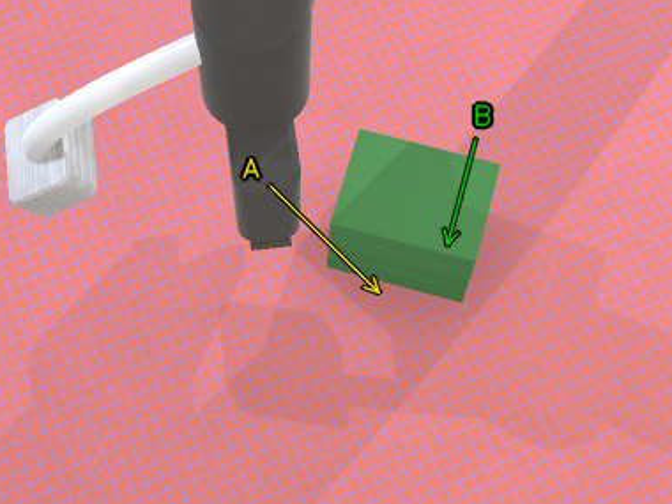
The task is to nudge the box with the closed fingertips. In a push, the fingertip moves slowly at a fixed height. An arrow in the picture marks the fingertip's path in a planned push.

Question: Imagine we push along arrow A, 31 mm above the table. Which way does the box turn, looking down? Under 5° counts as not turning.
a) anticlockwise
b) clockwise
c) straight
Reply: a
